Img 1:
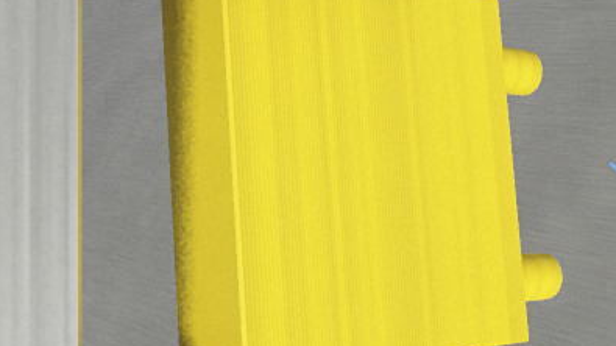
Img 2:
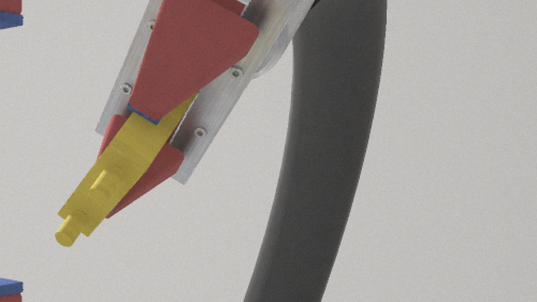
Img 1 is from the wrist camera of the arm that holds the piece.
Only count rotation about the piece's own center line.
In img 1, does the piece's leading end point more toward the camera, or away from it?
Away

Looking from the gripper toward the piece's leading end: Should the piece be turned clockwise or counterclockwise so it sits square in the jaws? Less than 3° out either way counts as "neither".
Clockwise

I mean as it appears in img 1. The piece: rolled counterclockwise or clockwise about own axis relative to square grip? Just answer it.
Counterclockwise
